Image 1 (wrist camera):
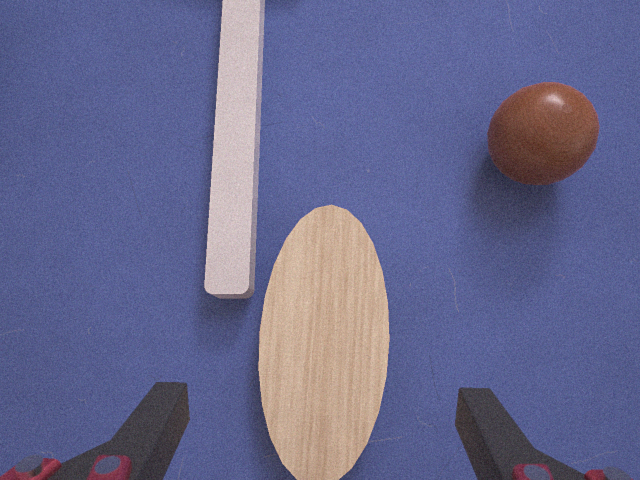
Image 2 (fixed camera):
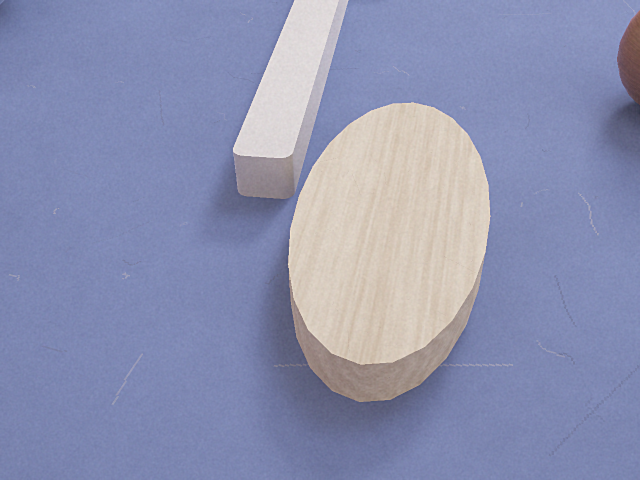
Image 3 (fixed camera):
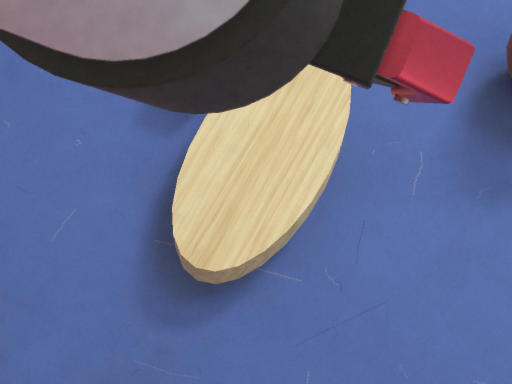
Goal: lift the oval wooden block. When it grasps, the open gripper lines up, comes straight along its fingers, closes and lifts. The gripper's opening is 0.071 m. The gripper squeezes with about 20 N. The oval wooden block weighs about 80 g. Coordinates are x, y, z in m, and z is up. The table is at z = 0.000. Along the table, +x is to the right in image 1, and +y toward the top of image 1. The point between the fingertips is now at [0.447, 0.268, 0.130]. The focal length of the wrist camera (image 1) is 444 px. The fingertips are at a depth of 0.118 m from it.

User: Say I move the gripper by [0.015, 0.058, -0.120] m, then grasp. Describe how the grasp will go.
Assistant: A finger hits the oval wooden block on the way in.
